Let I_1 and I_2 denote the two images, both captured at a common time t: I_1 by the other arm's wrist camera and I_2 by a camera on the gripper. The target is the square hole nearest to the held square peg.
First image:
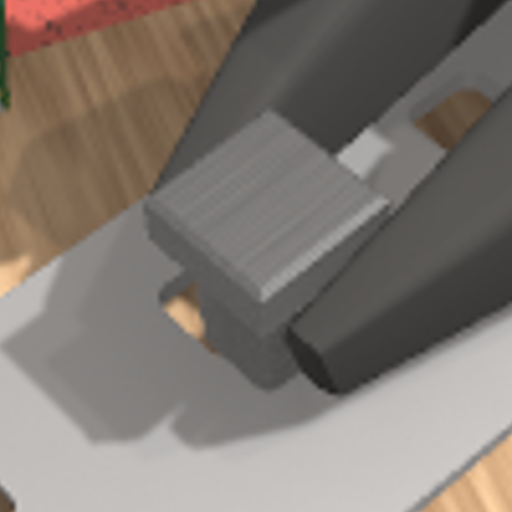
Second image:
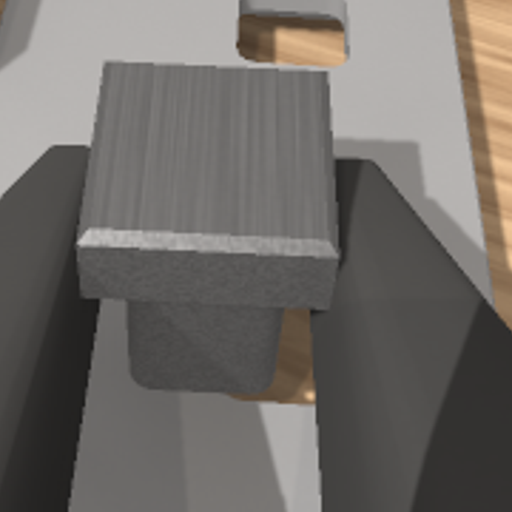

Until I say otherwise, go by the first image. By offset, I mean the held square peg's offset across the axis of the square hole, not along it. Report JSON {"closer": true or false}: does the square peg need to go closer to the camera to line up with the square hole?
{"closer": false}
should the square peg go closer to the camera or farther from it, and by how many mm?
farther from the camera, 7.4 mm
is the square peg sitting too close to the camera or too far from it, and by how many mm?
too close to the camera, 7.4 mm
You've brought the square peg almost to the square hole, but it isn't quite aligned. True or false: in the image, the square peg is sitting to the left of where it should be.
False
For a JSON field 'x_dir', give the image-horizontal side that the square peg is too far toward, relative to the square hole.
right
